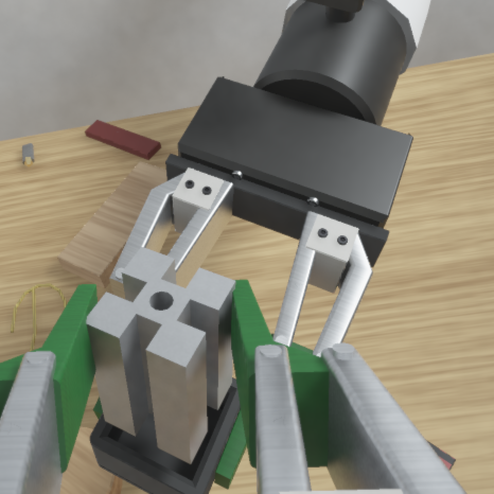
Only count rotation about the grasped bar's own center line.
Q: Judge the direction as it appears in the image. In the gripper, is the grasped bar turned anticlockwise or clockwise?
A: Clockwise
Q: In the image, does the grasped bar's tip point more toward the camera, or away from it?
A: Away
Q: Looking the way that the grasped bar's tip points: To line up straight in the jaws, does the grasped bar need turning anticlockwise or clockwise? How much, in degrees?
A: Anticlockwise, 28°
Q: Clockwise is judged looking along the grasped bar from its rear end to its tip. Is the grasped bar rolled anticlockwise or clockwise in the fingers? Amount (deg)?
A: Clockwise, 28°
